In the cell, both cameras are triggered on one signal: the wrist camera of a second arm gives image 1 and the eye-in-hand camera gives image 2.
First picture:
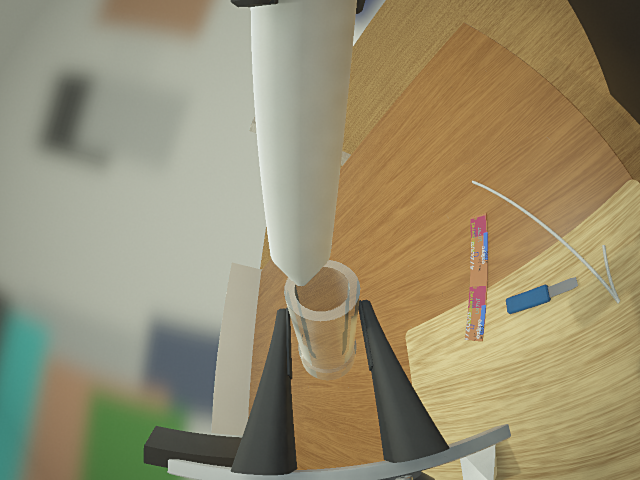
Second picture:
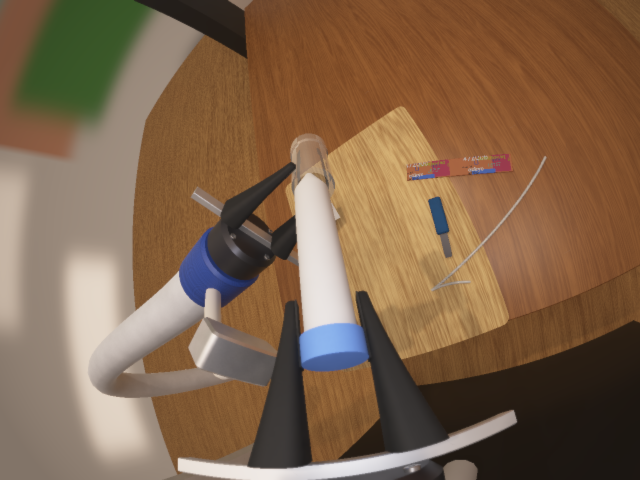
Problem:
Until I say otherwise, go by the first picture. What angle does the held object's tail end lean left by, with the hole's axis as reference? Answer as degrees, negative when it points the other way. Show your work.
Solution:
Tip at (301, 280)
50 mm back along its center line: (300, 172)
If it were straight, that would be at (281, 167)
The difference has a component of 18.1 px right
At about 3.69 px/mm, that's 18.1 / 3.69 = 4.9 mm
Its tail end leans asin(4.9 / 50) = 6° that way, so its tip points left
Answer: -6

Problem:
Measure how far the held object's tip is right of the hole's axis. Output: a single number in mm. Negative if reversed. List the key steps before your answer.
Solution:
Tip at (301, 280), hole at (322, 287)
Gap along the axis ≈ 0.5 mm
Pushed straight in, it lands at (301, 281)
Its miss has a component of 19.8 px left
Scale that way ≈ 2.52 px/mm
Offset = 19.8 / 2.52 = 7.9 mm
Answer: -7.9

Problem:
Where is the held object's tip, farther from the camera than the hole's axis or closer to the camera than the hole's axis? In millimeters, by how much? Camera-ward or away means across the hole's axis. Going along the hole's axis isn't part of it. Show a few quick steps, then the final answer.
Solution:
The first picture: tip at (301, 280), hole at (322, 287)
The second picture: tip at (309, 176), hole at (313, 186)
Let g be the gap along the axis, d the offset away from the first picture's camera, and s the offset to the right in the first picture
s ≈ -7.8 mm
In the first picture it looks 3.6 mm out along the axis: 0.59 g + 0.8 d + 0.05 s = 3.6
In the second picture it looks -7.6 mm out along the axis: 0.48 g - 0.59 d + 0.65 s = -7.6
Solving: g = 0.5 mm, d = 4.7 mm
Answer: Farther, 4.7 mm

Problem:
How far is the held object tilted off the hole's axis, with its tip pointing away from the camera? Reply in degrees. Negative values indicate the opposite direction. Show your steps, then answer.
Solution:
If it were straight, the held object would be seen about 39° from end-on
It's seen about 34° from end-on
Its tail end leans 39 - 34 = 5° closer to the camera, so its tip points farther from the camera
Answer: 5
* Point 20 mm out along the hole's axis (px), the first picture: (318, 252)
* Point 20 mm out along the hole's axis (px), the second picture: (315, 202)
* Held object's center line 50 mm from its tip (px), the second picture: (316, 228)
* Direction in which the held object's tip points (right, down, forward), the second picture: [-0.11, -0.73, 0.67]
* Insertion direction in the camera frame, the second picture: [-0.08, -0.65, 0.76]
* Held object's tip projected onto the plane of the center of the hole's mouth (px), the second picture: (309, 175)

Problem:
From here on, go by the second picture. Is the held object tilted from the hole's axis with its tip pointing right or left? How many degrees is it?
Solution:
Left, 1°

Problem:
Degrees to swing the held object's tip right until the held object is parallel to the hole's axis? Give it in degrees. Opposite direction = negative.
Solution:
1
